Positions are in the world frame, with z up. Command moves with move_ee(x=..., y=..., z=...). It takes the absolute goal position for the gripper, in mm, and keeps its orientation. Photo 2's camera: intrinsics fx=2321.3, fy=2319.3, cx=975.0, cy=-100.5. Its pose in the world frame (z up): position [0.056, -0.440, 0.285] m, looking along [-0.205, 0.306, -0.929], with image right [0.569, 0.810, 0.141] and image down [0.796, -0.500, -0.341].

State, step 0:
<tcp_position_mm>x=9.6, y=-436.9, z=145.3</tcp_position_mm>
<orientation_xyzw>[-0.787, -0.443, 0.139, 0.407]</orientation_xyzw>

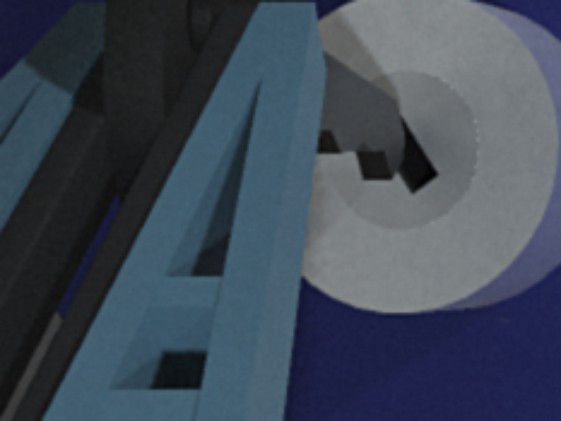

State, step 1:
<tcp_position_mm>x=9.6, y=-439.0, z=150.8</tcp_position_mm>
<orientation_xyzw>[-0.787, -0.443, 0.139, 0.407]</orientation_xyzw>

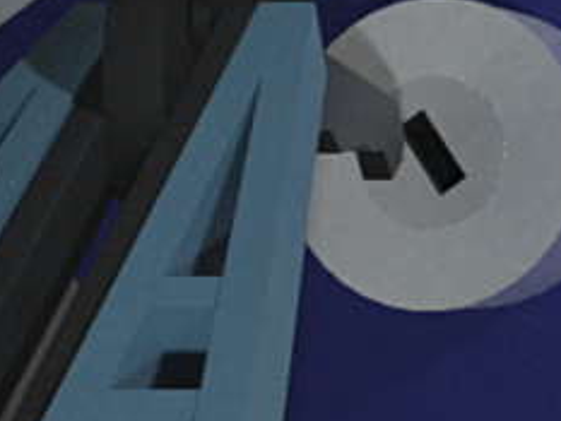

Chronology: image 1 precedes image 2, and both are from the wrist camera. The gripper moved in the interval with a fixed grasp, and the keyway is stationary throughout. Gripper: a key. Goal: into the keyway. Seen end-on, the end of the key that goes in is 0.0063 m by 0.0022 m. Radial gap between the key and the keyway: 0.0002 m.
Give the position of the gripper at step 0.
x=9.6, y=-436.9, z=145.3
